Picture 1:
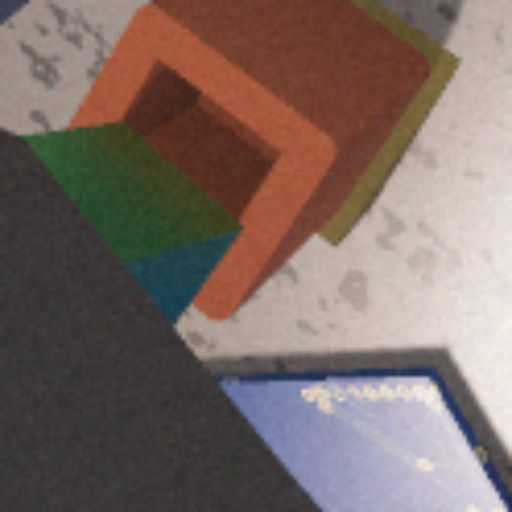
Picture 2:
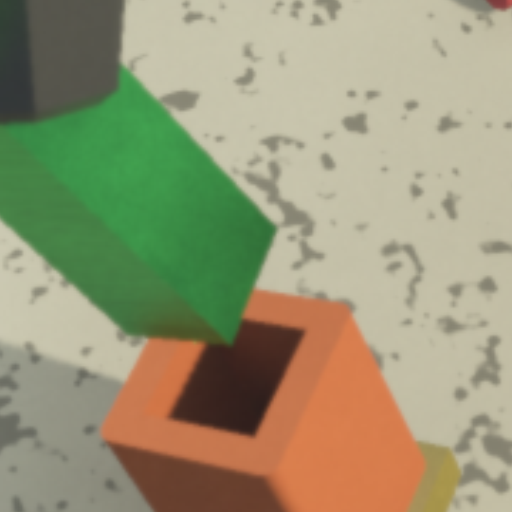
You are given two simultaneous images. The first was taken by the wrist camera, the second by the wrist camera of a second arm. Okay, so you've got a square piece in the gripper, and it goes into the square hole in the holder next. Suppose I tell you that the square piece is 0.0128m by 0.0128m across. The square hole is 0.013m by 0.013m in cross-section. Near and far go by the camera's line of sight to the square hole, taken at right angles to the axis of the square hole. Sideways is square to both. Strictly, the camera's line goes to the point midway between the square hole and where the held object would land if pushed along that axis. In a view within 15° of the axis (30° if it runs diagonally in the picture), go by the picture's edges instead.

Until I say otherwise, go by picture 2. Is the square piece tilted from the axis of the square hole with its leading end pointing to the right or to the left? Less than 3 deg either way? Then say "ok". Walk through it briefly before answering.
Leading end at [202, 282]
20 mm back along its center line: [84, 167]
If it were straight, that would be at [124, 146]
The difference has a component of 45.0 px to the left
At about 11.19 px/mm, that's 45.0 / 11.19 = 4.0 mm
Its back end leans asin(4.0 / 20) = 12° that way, so its leading end points to the right
Final answer: right

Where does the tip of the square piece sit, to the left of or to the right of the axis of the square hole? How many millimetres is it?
right, 2.5 mm
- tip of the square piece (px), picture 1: [139, 235]
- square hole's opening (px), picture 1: [182, 163]
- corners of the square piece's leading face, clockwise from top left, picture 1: [124, 120], [244, 226], [155, 353], [40, 244]
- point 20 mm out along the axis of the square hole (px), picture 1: [74, 241]
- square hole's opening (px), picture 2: [224, 371]
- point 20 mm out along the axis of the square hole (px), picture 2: [151, 247]
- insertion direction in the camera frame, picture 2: [0.38, 0.66, 0.65]
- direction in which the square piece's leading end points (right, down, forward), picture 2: [0.55, 0.57, 0.61]
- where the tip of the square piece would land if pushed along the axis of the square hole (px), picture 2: [243, 354]
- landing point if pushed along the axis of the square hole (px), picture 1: [198, 190]
